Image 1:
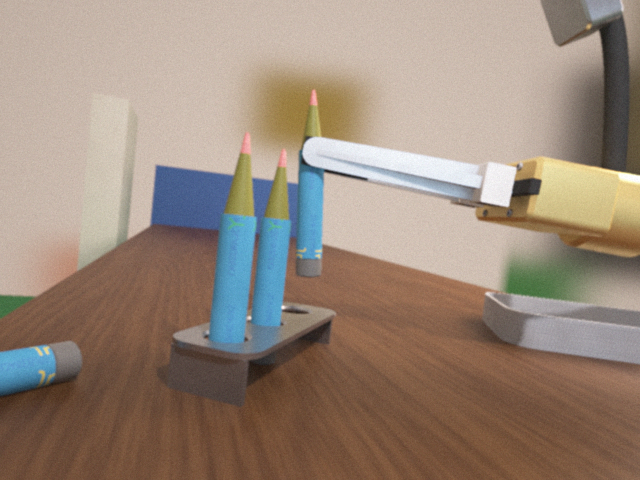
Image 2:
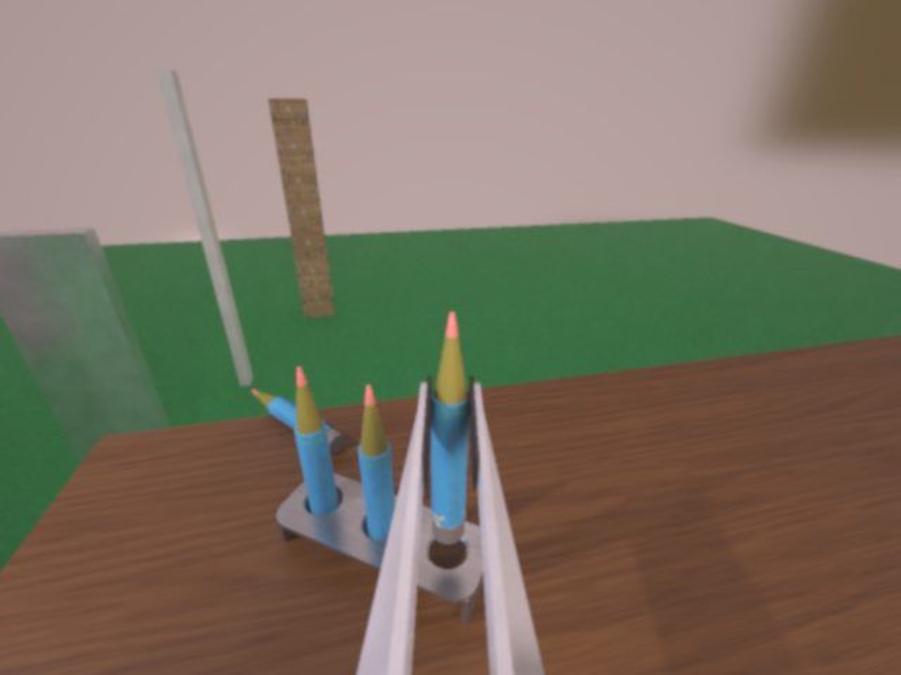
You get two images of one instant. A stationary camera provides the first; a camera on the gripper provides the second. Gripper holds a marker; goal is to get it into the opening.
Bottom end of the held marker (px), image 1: (308, 275)
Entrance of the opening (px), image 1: (294, 309)
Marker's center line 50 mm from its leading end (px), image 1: (310, 194)
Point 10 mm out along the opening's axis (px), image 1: (295, 293)
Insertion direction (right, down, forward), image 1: [-0.11, 0.99, 0.04]
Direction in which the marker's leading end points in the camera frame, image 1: [-0.03, 1.00, 0.04]
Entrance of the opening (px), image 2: (447, 548)
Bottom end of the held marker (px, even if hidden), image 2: (448, 531)
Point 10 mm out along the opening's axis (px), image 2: (447, 536)
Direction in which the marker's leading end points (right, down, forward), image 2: [-0.02, 0.92, 0.39]
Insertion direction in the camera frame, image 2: [-0.01, 0.89, 0.47]
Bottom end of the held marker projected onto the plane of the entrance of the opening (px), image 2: (447, 560)
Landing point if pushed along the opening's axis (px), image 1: (304, 310)
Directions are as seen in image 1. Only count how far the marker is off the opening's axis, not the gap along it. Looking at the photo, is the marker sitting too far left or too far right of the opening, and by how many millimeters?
Too far right, 6.4 mm
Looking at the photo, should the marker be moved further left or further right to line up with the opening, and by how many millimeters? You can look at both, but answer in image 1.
Further left, 6.4 mm
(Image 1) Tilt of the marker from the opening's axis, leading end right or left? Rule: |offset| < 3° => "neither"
Right
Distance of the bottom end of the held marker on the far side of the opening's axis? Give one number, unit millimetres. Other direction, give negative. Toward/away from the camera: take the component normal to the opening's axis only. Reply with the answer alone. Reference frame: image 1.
0.4
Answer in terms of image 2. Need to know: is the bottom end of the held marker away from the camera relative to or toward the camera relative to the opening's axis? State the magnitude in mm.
Toward, 6.4 mm
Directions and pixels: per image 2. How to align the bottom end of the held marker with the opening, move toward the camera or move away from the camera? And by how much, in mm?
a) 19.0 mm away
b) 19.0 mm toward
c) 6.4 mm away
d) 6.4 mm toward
c
